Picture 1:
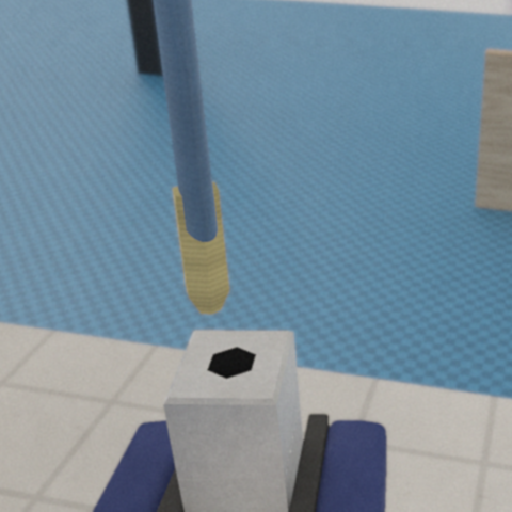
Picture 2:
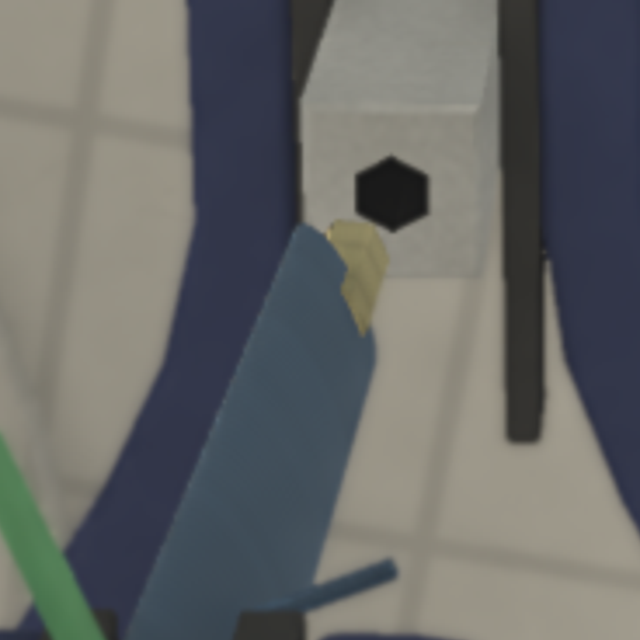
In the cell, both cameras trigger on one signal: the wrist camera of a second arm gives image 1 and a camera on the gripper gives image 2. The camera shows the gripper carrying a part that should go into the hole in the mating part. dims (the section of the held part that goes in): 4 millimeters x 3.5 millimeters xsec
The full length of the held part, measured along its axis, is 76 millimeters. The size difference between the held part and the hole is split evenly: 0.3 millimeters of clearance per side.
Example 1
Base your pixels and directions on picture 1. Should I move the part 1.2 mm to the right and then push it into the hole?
Not yet. Swing the part's rear end 5.3 degrees nearer to the camera, pivoting on its leading end. Turn it 22.9 degrees clockwise, as seen from its rear end. Then make that move, and push it straight in.
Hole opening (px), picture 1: (231, 362)
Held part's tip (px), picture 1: (210, 309)
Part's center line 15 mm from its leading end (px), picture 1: (190, 146)
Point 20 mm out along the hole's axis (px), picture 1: (204, 162)
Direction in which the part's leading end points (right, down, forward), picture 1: [0.01, 0.92, 0.40]
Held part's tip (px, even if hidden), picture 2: (356, 239)
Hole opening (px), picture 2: (392, 194)
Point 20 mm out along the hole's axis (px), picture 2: (349, 375)
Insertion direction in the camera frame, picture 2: [0.01, -0.30, 0.95]
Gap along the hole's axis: 5.8 mm
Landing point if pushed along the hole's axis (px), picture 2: (368, 192)
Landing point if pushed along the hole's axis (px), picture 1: (218, 361)

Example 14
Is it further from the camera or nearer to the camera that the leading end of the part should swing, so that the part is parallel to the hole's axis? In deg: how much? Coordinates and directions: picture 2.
Nearer, 5.1 degrees

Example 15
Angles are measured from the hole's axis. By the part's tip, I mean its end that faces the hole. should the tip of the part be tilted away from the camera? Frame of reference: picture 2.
no
